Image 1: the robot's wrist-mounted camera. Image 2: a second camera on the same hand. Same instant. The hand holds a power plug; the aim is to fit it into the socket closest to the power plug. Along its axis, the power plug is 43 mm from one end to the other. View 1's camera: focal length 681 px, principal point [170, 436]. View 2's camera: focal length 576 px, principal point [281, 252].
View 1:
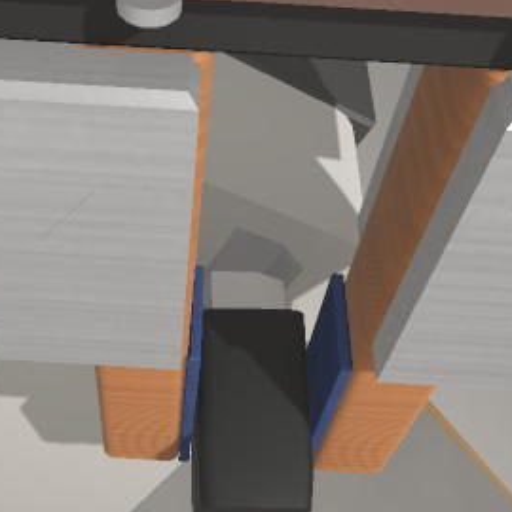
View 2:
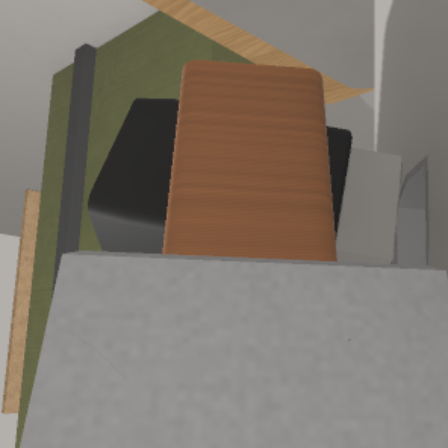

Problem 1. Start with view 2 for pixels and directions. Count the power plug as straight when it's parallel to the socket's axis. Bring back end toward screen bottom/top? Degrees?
Toward screen bottom, 8°
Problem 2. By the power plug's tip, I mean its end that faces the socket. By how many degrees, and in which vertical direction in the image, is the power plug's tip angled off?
8° down
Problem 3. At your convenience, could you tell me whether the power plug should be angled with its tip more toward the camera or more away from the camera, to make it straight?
Away
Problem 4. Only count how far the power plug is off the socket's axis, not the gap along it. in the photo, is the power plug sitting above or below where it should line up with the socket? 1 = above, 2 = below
1
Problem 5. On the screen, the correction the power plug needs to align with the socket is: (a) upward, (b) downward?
(b) downward
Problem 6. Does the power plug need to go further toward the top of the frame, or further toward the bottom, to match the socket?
Further toward the bottom
